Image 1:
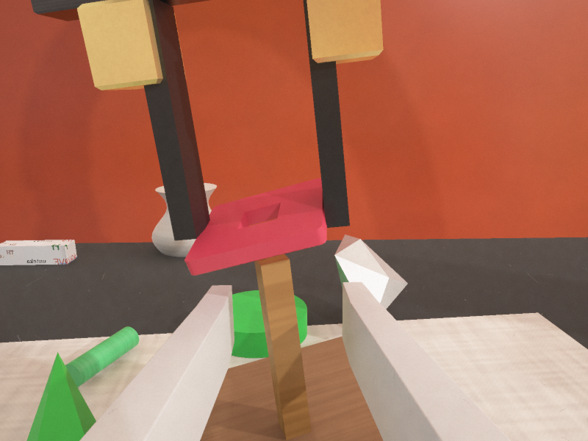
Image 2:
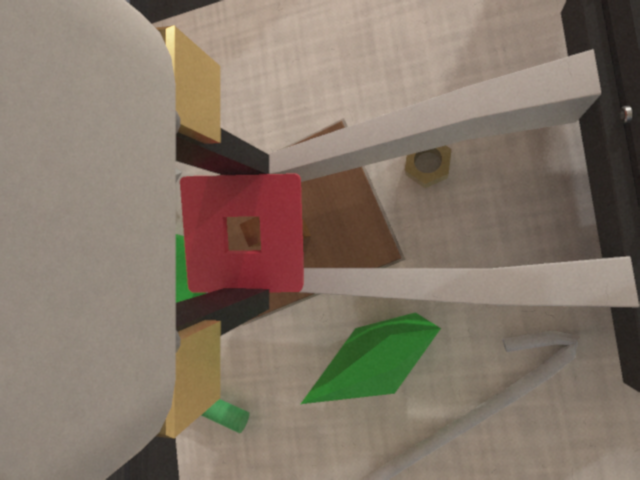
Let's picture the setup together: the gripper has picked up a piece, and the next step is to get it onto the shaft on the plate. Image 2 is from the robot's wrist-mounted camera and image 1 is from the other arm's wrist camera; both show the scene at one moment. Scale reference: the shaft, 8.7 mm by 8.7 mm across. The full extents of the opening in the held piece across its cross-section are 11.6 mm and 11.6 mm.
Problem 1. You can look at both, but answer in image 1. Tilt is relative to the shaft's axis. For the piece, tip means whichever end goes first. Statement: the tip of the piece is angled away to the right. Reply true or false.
true
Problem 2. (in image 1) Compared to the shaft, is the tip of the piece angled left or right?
Right.
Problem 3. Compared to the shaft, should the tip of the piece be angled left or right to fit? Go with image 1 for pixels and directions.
Left.
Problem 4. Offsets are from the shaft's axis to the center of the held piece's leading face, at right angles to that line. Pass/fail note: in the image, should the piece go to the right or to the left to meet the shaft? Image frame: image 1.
To the right
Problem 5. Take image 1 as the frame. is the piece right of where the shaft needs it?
no
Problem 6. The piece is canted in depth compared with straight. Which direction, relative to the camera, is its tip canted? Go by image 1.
Away from the camera
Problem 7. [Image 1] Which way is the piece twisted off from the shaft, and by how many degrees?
Clockwise, 23.2°
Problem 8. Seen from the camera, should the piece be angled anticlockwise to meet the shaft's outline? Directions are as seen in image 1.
Yes
